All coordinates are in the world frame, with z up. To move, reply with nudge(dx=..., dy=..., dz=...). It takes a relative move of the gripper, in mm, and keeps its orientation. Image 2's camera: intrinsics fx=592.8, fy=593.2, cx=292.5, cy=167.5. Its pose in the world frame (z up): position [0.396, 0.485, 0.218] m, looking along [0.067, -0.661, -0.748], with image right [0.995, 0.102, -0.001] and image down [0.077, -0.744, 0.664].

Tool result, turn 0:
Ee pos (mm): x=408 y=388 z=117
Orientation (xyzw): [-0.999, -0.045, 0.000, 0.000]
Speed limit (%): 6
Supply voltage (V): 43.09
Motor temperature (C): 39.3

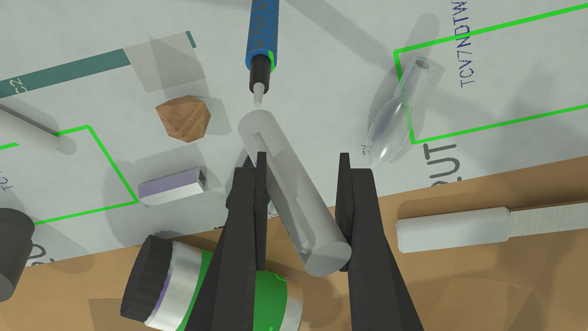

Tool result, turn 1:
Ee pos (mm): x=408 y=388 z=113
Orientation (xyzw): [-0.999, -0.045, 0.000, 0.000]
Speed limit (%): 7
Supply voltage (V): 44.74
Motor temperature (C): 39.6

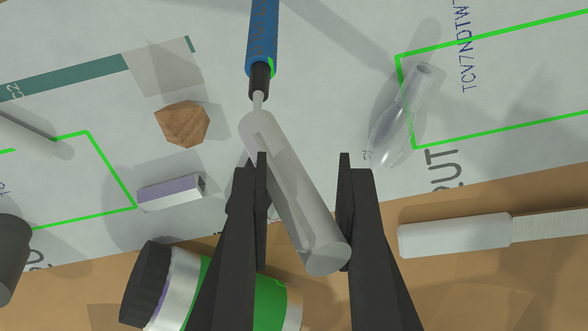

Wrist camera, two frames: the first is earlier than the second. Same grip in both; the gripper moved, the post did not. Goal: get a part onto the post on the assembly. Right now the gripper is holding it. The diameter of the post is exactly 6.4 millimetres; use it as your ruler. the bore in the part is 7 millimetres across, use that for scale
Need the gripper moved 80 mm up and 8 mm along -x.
nudge(dx=-8, dy=0, dz=80)

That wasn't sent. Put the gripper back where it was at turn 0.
nudge(dx=0, dy=0, dz=4)
